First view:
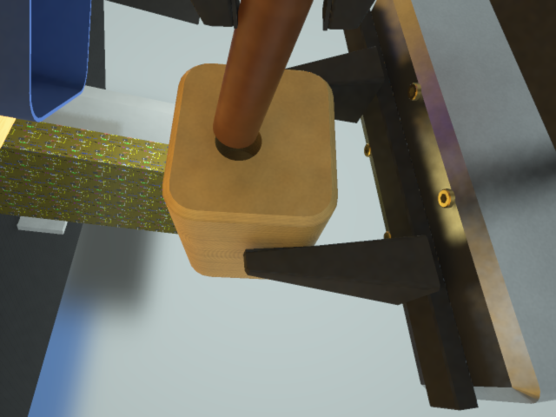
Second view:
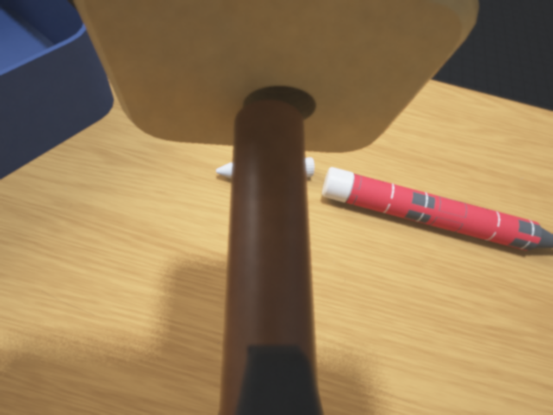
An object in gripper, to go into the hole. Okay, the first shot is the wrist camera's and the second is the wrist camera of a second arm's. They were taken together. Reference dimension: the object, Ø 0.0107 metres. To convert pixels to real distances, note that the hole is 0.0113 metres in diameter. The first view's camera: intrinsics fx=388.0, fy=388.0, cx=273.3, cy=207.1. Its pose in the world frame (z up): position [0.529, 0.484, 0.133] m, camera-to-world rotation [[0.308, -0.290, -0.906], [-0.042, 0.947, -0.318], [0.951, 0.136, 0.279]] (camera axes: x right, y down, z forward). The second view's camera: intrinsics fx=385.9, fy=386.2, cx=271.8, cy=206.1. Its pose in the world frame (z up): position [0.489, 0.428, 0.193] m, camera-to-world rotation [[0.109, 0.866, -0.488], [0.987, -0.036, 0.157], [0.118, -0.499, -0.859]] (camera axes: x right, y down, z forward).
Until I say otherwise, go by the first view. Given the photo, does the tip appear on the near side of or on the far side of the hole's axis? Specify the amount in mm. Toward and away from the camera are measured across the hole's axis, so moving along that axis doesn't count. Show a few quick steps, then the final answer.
The first view: tip at (234, 132), hole at (238, 140)
The second view: tip at (269, 116), hole at (279, 107)
Let g be the gap along the axis, d the offset away from the first view's camera, and s the offset to the right in the first view
s ≈ -1.0 mm
In the first view it looks 1.9 mm out along the axis: 0.55 g + 0.83 d + 0.01 s = 1.9
In the second view it looks 1.5 mm out along the axis: 0.85 g - 0.04 d - 0.52 s = 1.5
Solving: g = 1.2 mm, d = 1.5 mm
Final answer: far side, 1.5 mm

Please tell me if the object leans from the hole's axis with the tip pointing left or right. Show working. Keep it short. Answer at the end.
Tip at (234, 132)
30 mm back along its center line: (265, 34)
If it were straight, that would be at (232, 30)
The difference has a component of 32.5 px right
At about 5.87 px/mm, that's 32.5 / 5.87 = 5.5 mm
Its back end leans asin(5.5 / 30) = 11° that way, so its tip points left
Final answer: left
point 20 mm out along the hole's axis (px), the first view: (238, 83)
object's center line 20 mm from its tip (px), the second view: (269, 234)
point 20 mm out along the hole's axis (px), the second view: (278, 233)
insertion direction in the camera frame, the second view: [0.01, -0.96, 0.29]
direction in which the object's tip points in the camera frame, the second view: [-0.01, -0.89, 0.46]
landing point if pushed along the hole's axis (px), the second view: (269, 110)
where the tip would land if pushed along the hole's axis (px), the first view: (234, 135)

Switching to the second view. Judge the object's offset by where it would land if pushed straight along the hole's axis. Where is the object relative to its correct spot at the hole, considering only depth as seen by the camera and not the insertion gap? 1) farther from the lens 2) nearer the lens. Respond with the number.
1
